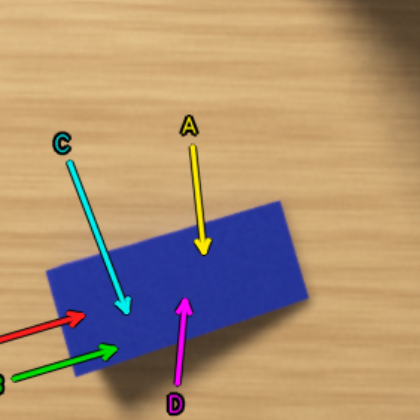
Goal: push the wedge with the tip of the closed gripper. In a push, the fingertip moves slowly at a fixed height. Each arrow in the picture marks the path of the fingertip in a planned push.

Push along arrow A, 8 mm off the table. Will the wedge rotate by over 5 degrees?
Yes.
